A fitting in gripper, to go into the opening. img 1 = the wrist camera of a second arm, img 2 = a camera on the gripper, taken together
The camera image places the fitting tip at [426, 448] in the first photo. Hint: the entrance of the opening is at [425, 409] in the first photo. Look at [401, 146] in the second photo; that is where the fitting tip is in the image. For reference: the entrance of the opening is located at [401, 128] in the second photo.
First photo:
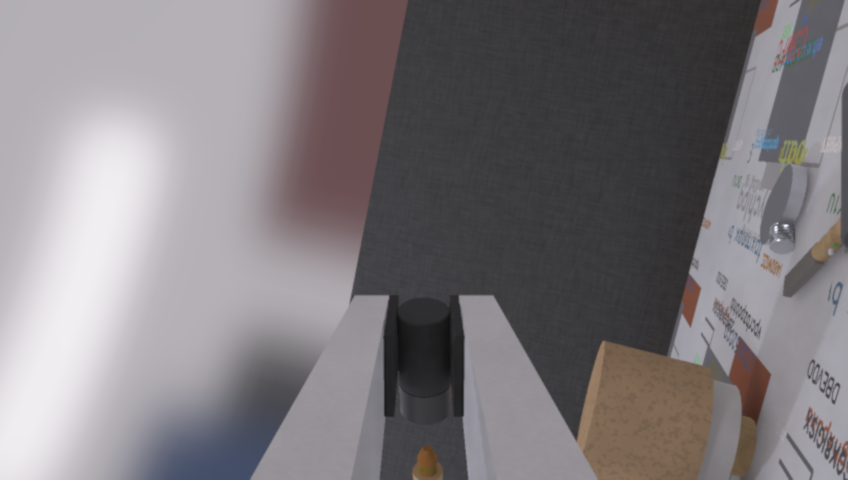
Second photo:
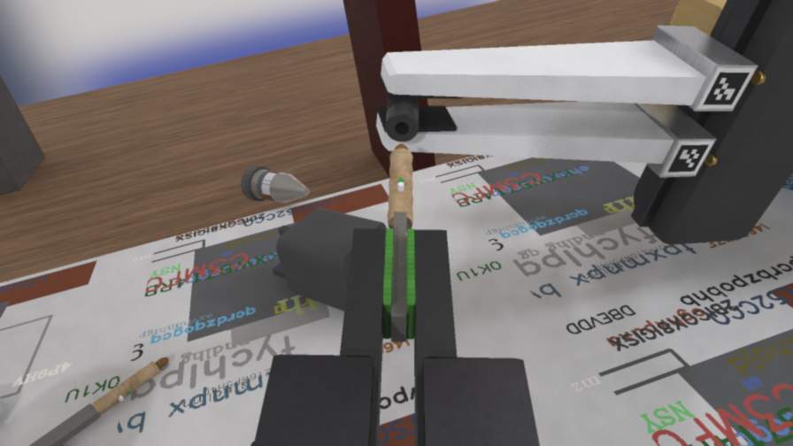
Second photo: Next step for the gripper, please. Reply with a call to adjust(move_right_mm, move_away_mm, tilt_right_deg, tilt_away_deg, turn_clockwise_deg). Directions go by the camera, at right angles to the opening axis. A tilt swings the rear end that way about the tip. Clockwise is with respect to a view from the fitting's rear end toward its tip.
adjust(0.0, 0.0, -1, 0, 0)

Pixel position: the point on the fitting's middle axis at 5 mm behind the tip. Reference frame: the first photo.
[427, 466]

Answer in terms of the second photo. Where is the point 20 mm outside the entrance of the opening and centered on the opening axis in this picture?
[400, 165]

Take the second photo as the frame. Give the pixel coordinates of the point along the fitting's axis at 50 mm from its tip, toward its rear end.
[399, 266]

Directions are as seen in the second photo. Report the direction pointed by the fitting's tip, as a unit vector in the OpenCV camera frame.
[0.02, -0.66, 0.75]

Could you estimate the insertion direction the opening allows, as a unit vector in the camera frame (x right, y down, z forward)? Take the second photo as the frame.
[0.03, -0.66, 0.75]

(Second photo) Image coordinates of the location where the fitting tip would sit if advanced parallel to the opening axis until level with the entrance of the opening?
[402, 128]

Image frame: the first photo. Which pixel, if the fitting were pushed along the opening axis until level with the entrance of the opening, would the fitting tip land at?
[425, 410]
